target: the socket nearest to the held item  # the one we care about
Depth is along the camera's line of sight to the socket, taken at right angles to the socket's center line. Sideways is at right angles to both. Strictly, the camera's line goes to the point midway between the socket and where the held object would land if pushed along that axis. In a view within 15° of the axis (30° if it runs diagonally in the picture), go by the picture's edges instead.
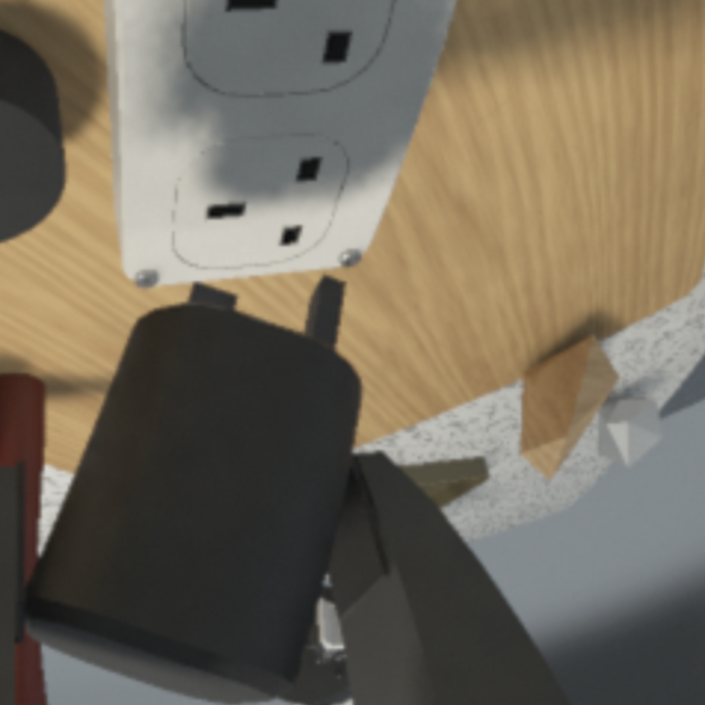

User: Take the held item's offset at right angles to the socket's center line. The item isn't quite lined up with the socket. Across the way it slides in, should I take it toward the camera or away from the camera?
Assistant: away
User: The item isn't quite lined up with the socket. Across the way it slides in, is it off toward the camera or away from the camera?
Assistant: toward
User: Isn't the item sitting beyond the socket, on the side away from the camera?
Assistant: No
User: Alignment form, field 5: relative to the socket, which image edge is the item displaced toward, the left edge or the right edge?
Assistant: Left edge
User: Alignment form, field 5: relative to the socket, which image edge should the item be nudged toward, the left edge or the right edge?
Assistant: Right edge
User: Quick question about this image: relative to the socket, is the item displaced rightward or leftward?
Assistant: It's displaced leftward.
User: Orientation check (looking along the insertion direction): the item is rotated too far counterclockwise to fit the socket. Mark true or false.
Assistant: False
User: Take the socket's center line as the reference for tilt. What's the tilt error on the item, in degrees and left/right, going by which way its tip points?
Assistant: 22° right
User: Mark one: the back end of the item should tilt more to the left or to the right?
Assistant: right
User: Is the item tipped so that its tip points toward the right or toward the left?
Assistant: Its tip points toward the right.
